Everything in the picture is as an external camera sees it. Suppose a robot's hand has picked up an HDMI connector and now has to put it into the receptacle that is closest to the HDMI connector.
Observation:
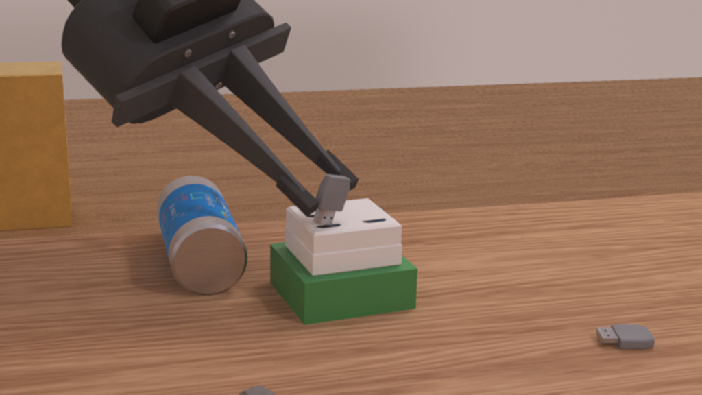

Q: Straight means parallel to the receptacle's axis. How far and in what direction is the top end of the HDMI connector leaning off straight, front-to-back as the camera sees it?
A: 7° away from the camera
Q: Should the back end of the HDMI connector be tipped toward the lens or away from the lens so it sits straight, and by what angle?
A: Toward the lens, 7°
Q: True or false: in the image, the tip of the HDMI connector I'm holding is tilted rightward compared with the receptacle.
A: False
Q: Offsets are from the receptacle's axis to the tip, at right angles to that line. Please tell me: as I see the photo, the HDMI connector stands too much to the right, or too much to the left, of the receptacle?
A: Too much to the left
